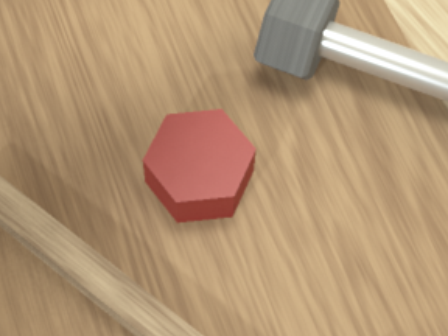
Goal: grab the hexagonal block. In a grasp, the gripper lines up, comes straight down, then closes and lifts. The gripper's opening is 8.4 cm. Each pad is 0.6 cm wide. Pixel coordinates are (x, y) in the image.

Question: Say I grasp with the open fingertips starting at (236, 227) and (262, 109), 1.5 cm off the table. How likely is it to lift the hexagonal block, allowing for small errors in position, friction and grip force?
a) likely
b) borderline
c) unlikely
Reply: c
